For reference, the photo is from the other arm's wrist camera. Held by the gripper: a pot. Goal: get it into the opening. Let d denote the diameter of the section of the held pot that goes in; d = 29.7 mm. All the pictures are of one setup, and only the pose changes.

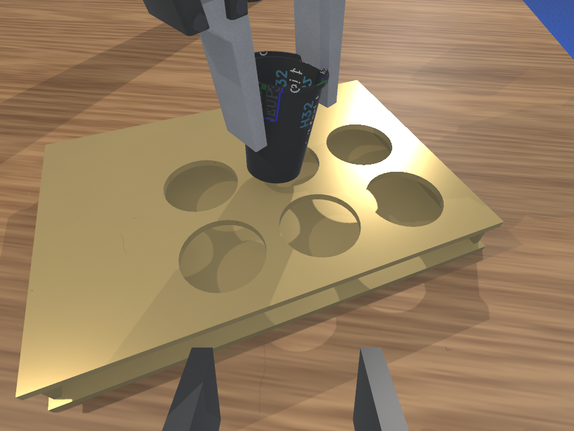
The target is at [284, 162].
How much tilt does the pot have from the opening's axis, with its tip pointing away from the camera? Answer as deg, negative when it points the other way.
-5
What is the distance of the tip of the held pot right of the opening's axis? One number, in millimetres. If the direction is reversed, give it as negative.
-6
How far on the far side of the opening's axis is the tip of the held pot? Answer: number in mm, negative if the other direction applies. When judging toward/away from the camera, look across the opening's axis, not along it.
-13
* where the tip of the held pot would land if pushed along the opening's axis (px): [274, 177]

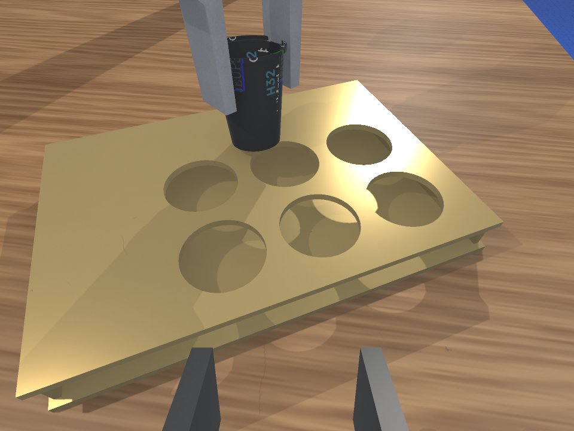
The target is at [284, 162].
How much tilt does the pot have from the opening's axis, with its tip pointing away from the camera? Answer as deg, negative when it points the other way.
-8
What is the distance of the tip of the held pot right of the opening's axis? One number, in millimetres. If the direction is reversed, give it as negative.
-16
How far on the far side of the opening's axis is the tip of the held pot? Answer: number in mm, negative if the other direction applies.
19
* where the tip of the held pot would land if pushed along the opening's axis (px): [256, 144]

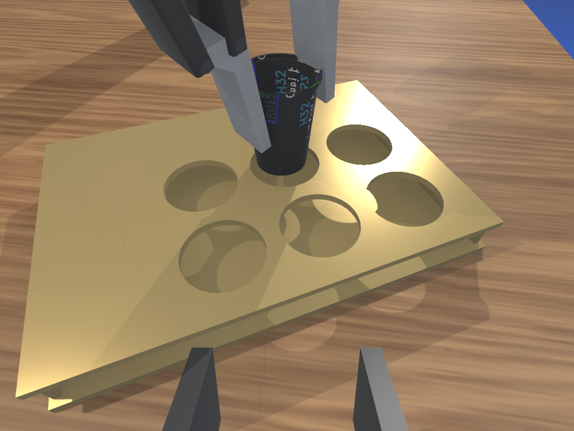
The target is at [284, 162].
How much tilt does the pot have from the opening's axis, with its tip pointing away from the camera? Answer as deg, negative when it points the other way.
0
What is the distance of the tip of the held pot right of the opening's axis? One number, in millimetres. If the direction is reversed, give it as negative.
-2
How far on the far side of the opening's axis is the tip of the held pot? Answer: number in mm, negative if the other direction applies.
3
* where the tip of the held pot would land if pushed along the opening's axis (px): [281, 159]

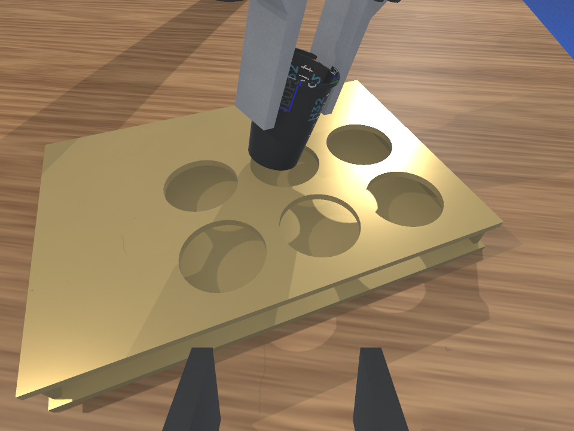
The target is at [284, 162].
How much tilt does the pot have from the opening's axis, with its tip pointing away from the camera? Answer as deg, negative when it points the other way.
-5
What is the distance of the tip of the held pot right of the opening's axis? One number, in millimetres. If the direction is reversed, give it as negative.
-6
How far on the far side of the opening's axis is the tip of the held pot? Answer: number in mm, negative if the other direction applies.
1
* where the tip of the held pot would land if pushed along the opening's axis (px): [273, 161]

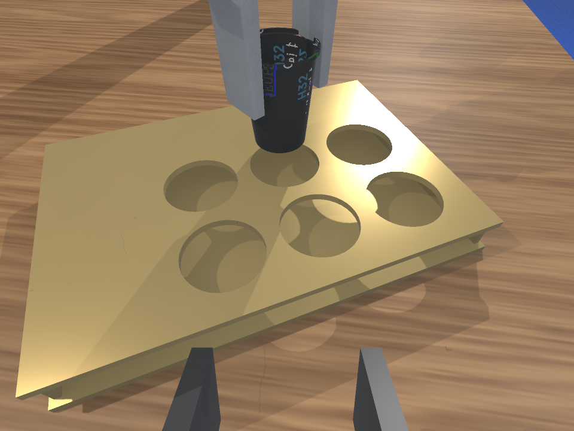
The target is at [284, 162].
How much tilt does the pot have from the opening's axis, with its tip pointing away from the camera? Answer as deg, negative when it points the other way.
0
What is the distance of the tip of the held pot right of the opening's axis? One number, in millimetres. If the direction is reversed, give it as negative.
-2
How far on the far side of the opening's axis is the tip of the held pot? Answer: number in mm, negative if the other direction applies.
12
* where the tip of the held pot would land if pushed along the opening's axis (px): [280, 149]

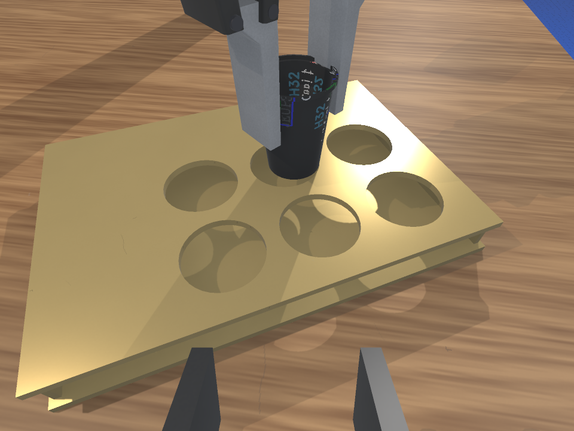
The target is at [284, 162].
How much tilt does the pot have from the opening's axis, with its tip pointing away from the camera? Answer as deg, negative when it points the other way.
0
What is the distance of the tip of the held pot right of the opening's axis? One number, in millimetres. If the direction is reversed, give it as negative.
5
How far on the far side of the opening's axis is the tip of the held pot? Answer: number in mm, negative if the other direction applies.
-2
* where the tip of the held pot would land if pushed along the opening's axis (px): [293, 164]

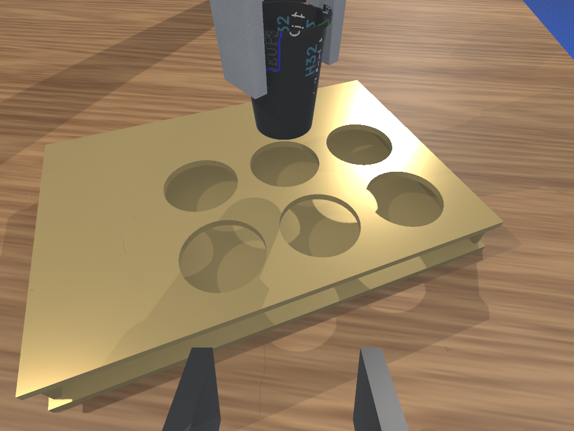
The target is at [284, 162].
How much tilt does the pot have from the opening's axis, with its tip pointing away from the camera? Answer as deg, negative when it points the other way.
0
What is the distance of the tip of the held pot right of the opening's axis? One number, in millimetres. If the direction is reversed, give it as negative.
0
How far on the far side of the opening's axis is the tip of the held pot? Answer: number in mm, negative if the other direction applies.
0
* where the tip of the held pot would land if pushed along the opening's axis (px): [284, 162]

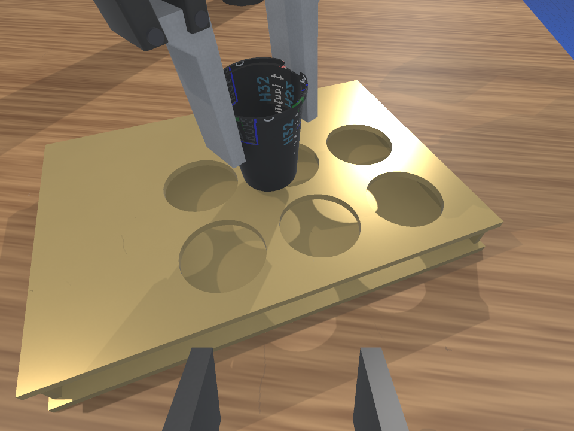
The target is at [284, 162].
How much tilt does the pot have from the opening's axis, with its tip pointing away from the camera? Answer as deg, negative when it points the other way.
7
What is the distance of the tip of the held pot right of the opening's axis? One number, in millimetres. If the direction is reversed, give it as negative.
-9
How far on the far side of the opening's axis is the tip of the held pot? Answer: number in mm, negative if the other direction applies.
-14
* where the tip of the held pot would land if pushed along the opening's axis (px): [270, 179]
